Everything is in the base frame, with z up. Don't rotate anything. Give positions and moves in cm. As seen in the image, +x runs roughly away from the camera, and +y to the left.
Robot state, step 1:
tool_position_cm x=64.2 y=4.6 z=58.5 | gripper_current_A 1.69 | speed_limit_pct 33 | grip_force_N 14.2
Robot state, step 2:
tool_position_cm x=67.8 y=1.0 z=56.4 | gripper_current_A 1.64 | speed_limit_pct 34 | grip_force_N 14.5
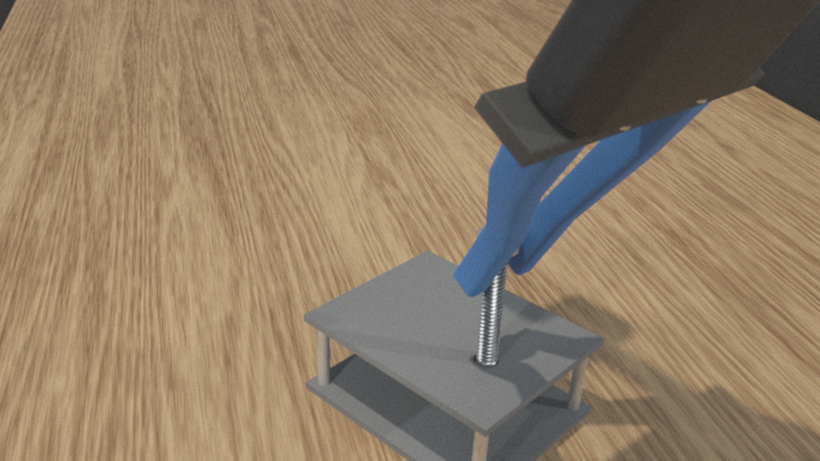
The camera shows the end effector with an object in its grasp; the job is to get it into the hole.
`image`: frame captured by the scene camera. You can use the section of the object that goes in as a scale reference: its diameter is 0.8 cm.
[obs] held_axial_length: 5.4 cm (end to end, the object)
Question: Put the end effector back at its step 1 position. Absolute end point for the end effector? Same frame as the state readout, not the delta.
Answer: x=64.2 y=4.6 z=58.5

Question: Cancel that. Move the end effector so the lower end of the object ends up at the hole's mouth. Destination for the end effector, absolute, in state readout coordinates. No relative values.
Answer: x=67.8 y=1.0 z=56.4
